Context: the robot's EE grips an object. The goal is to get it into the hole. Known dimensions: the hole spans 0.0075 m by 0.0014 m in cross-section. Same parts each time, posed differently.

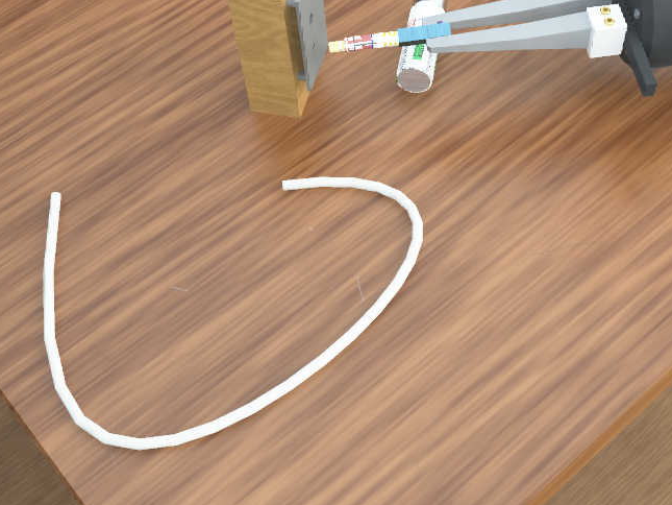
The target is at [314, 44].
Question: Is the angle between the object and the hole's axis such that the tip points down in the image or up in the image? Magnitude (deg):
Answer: 15° down
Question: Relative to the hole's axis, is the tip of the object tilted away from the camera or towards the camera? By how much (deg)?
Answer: 15° towards
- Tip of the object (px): [329, 46]
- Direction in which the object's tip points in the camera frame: [-0.99, 0.12, 0.02]

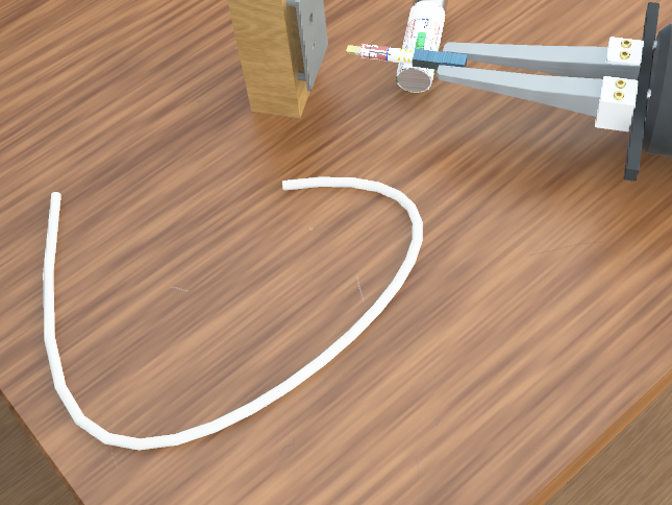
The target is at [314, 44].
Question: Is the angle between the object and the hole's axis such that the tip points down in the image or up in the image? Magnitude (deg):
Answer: 0°
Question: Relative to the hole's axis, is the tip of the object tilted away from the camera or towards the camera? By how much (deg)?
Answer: 0°
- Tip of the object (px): [347, 48]
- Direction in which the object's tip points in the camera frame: [-0.96, -0.17, 0.23]

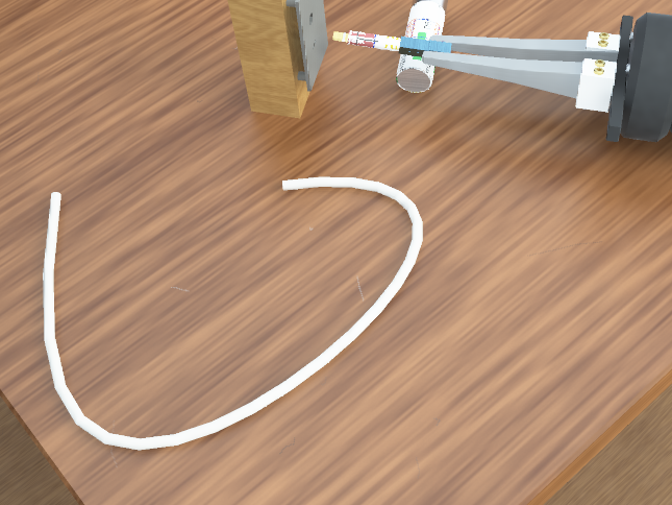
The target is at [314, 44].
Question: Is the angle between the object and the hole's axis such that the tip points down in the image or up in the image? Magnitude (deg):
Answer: 1° up
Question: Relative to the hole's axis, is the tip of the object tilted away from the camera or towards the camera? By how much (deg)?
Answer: 11° towards
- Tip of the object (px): [333, 35]
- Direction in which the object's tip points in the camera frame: [-0.99, -0.15, 0.04]

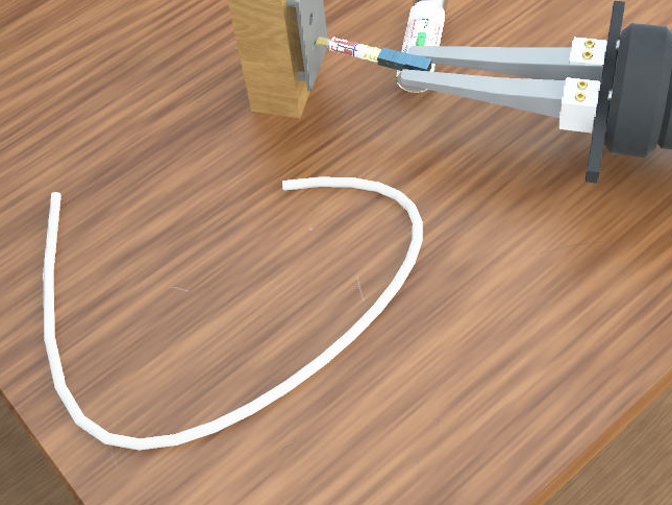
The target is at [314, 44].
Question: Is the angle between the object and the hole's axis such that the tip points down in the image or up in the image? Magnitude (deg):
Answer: 6° up
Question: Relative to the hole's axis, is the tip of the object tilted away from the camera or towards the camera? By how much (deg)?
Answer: 6° away
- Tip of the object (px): [317, 40]
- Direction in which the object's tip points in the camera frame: [-0.91, -0.29, 0.30]

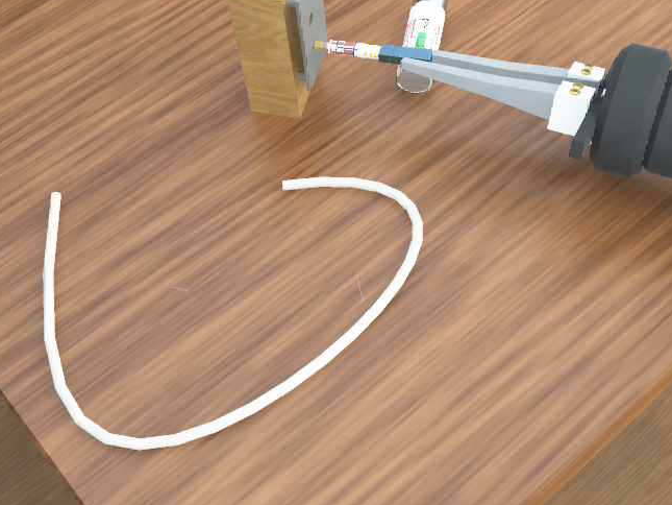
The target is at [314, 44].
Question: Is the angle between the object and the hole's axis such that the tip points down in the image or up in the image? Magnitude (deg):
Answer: 0°
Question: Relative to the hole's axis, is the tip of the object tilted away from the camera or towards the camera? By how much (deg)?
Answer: 0°
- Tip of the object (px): [314, 44]
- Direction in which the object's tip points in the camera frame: [-0.96, -0.17, 0.23]
